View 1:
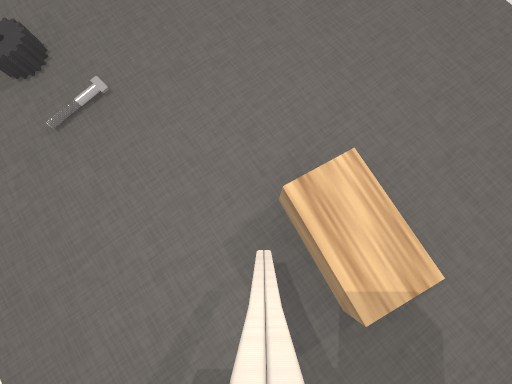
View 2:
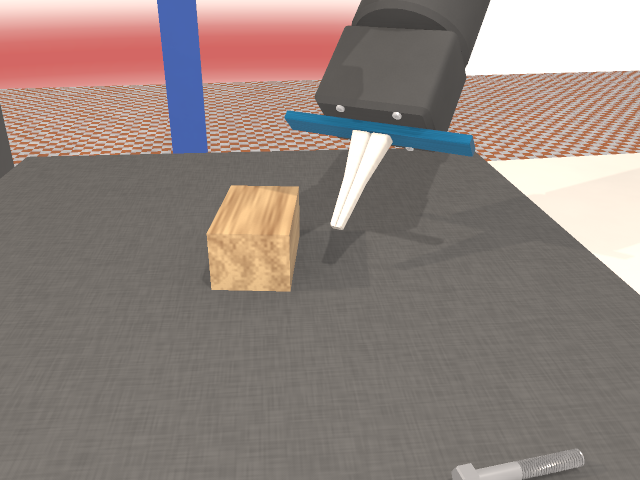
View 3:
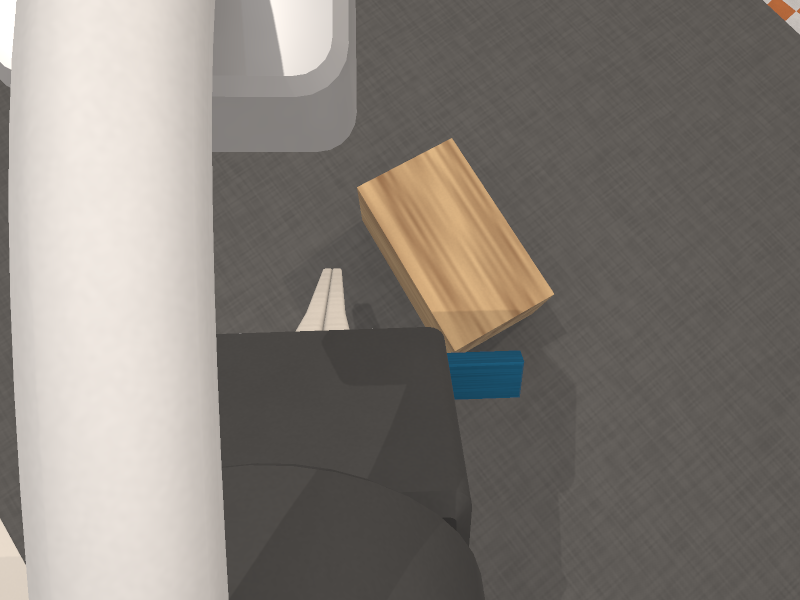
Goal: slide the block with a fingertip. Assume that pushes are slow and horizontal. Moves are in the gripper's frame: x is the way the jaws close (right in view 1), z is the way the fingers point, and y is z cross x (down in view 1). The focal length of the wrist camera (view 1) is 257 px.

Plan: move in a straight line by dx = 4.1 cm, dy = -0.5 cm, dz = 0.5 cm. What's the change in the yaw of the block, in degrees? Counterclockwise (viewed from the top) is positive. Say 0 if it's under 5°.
0
